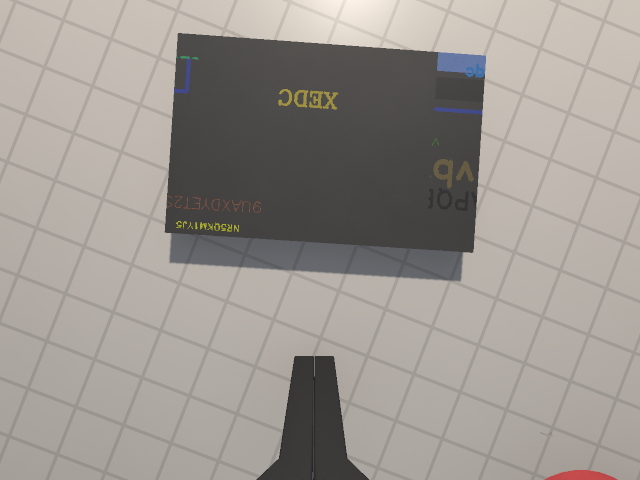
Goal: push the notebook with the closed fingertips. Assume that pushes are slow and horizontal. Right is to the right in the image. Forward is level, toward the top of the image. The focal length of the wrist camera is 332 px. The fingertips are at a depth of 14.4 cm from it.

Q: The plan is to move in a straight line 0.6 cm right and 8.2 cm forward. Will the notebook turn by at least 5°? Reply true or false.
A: false

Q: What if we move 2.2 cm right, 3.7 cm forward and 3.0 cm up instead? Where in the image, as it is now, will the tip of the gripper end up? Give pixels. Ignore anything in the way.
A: (377, 305)
